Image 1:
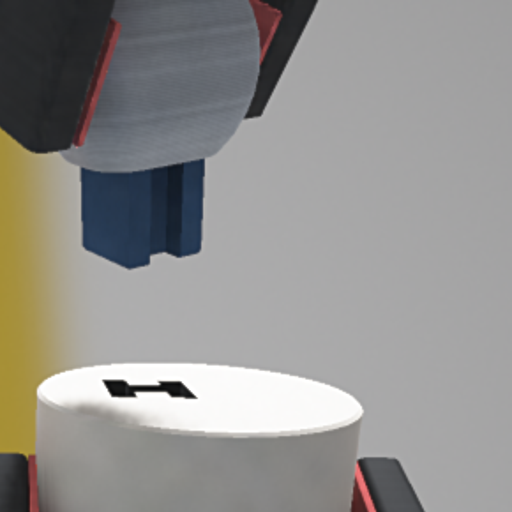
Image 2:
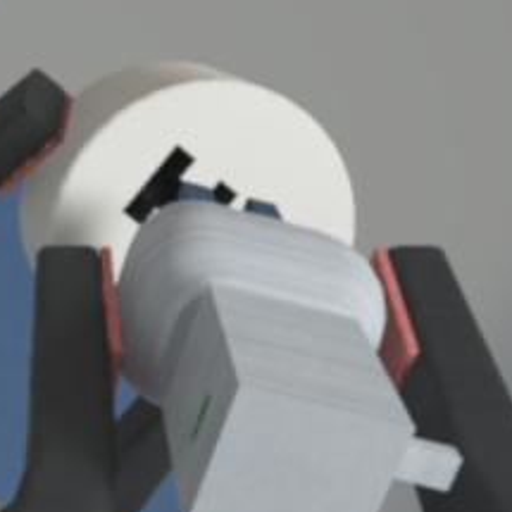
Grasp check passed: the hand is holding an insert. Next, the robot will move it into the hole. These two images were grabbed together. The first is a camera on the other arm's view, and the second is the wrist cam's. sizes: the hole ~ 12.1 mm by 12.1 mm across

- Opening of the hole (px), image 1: (147,388)
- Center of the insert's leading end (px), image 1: (140,251)
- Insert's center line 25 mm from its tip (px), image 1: (142,57)
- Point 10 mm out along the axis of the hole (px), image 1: (151,320)
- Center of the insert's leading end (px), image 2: (214,233)
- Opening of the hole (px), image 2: (180,203)
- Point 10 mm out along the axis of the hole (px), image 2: (204,220)
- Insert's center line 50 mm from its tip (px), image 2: (286,448)
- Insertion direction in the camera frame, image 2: [-0.15, -0.26, 0.95]
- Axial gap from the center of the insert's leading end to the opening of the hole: 20 mm
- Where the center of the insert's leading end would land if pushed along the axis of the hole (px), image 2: (166,196)
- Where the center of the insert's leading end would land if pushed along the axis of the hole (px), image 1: (132,389)

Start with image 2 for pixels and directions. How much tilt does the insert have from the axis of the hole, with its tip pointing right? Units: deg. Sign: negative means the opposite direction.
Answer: 12

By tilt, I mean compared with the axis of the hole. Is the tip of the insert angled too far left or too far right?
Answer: Too far right

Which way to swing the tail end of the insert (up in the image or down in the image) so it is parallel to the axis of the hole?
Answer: Up

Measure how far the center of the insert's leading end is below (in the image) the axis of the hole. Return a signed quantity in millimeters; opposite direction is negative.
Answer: -1

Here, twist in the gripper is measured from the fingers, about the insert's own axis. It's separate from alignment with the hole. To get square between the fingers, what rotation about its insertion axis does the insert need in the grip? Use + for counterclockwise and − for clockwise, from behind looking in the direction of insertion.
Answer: 14°

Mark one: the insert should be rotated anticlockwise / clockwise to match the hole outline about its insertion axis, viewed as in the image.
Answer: clockwise

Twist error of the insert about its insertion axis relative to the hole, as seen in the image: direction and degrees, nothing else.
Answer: counterclockwise 25°

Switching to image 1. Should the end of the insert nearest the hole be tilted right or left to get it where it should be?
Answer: left

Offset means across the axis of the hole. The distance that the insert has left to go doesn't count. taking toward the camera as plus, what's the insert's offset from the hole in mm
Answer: +1 mm

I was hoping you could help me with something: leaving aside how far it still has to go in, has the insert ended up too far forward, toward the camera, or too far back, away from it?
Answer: forward
